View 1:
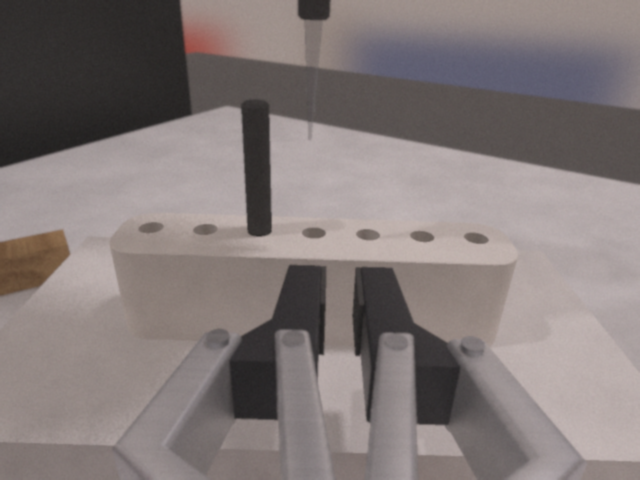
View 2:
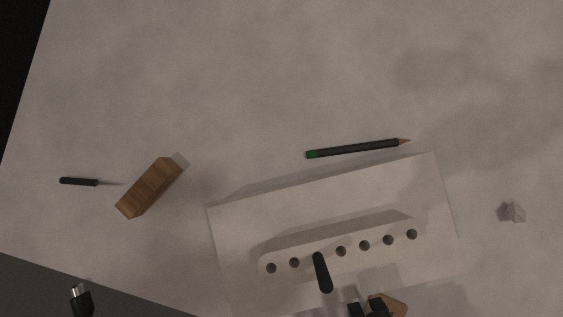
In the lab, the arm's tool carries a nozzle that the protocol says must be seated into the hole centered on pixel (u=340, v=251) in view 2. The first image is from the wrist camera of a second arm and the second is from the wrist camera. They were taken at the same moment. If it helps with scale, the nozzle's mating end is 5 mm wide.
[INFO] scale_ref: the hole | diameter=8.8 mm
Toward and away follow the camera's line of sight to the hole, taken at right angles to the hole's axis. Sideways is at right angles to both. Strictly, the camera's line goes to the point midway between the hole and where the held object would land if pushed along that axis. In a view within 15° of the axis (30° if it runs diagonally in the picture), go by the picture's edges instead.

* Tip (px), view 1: (309, 140)
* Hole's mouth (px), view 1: (313, 232)
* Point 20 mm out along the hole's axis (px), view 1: (315, 180)
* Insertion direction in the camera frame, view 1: [-0.03, 0.88, 0.48]
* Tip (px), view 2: (354, 286)
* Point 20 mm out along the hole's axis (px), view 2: (347, 261)
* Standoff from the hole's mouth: 36.6 mm
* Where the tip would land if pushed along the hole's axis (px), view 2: (341, 262)
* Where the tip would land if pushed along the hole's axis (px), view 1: (307, 244)
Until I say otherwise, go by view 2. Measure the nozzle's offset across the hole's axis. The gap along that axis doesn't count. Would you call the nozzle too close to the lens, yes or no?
No
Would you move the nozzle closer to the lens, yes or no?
Yes
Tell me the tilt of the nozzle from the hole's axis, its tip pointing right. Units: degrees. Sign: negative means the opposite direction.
-1
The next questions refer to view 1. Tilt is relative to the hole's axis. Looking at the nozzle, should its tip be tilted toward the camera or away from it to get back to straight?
away
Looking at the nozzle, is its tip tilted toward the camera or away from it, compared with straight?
toward
